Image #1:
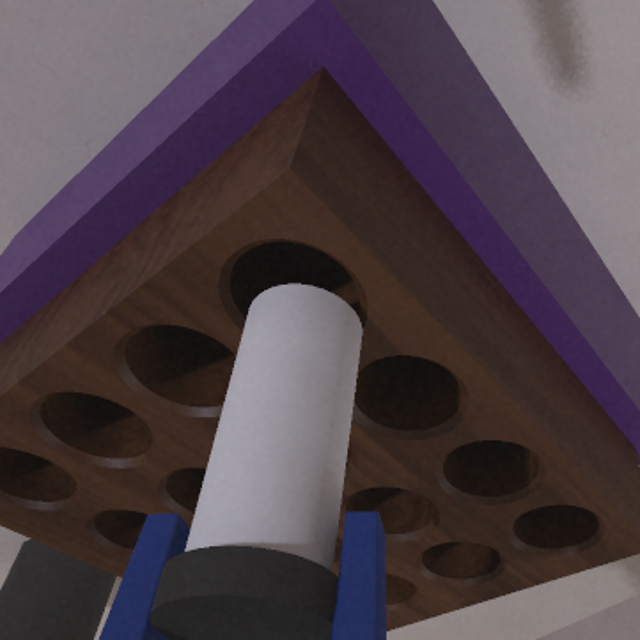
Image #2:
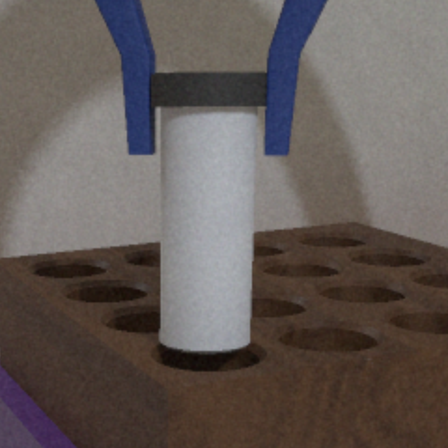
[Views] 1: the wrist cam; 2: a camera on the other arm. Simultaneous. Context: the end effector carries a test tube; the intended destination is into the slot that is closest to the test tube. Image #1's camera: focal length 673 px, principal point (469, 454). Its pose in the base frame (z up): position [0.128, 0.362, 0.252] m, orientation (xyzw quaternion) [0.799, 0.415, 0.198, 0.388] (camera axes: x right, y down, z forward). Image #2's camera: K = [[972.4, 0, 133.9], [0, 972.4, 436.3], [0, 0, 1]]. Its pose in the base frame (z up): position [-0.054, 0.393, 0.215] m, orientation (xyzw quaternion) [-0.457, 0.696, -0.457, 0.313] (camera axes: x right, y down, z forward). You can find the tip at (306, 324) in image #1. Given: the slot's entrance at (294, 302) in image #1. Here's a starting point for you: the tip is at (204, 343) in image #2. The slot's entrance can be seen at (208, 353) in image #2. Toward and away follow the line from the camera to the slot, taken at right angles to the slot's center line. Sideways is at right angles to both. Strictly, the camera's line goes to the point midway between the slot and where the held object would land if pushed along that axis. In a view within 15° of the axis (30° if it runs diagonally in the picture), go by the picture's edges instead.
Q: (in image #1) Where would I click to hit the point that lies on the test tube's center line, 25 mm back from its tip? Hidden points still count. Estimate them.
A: (290, 407)
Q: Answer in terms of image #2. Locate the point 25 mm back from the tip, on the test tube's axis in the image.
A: (206, 258)
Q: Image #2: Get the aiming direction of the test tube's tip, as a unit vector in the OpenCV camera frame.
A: [0.01, 0.95, 0.32]
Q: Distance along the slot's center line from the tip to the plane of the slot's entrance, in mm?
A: 1 mm
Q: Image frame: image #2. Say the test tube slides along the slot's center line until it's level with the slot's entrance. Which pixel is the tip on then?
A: (204, 346)
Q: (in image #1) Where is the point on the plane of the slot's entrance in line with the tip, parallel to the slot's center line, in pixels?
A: (307, 321)
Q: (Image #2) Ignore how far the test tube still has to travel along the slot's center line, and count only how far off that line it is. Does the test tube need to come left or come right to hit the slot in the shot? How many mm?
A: Right, 1 mm
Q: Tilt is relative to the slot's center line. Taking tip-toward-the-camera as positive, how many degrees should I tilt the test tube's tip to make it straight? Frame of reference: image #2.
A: -4 degrees
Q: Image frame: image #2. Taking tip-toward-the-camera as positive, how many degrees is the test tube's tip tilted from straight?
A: 4 degrees
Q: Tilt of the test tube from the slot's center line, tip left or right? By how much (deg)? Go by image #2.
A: 0°
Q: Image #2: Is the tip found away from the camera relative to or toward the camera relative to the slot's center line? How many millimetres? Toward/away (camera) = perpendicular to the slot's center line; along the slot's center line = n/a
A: 6 mm away
